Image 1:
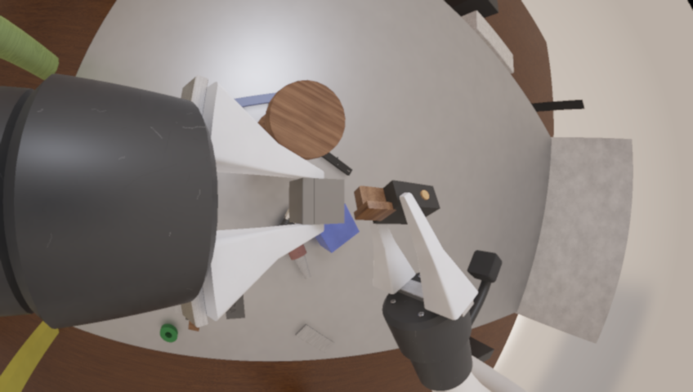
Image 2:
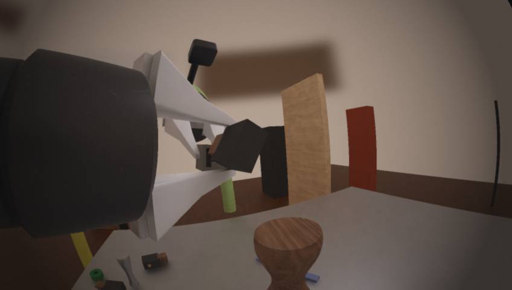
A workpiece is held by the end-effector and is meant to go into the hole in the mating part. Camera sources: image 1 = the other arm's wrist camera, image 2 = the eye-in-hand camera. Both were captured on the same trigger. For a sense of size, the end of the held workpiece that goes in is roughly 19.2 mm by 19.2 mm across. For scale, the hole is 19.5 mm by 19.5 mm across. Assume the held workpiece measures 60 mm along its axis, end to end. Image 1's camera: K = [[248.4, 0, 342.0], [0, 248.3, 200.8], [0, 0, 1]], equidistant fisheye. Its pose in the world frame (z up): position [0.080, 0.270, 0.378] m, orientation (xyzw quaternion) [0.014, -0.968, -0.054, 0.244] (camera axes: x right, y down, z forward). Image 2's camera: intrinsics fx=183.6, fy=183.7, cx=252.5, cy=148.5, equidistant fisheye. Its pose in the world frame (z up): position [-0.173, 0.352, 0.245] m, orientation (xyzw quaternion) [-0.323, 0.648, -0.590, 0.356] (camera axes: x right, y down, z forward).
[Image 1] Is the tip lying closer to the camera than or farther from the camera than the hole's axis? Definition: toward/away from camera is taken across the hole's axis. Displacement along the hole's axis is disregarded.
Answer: Closer
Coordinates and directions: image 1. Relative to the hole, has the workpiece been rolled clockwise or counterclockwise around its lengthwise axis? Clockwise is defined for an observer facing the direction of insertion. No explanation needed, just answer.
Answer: Clockwise
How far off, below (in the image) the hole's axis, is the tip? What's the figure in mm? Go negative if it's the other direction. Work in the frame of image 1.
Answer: -0.1
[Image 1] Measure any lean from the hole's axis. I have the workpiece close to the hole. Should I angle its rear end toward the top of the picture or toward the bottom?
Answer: Top
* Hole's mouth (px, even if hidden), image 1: [334, 201]
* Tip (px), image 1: [358, 201]
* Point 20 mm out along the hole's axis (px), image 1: [359, 201]
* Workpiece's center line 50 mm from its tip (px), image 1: [414, 205]
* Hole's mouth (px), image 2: [215, 157]
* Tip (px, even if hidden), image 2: [220, 148]
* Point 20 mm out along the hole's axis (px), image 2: [222, 159]
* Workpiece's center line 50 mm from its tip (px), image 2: [242, 146]
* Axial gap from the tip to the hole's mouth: 13.3 mm
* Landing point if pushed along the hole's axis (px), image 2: [215, 148]
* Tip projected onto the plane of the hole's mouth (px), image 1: [341, 201]
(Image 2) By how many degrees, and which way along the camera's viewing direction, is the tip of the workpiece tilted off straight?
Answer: 4° away from the camera
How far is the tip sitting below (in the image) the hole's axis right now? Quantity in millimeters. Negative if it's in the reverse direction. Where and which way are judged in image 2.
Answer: -9.7
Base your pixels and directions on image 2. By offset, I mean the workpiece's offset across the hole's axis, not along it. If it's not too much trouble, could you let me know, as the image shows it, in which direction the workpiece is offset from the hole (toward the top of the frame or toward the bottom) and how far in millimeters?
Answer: Toward the top of the frame, 9.7 mm
